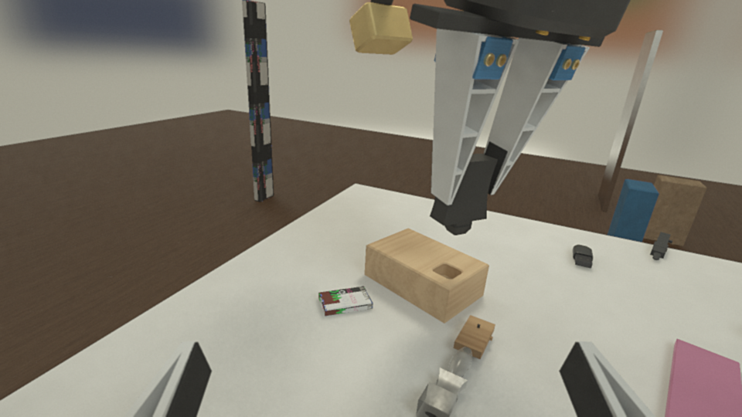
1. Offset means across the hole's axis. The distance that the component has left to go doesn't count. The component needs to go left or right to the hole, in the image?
Left
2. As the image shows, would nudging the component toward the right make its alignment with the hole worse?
Yes
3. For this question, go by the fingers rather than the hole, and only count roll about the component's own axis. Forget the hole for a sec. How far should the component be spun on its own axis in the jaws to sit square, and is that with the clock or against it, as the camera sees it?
10 degrees against the clock
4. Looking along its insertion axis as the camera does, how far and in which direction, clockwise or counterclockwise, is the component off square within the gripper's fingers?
It's 10° clockwise off square in the fingers.
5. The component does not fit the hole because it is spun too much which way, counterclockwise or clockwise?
clockwise
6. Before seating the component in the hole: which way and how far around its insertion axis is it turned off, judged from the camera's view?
clockwise 18°
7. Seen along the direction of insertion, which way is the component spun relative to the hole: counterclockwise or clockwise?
It's spun clockwise.
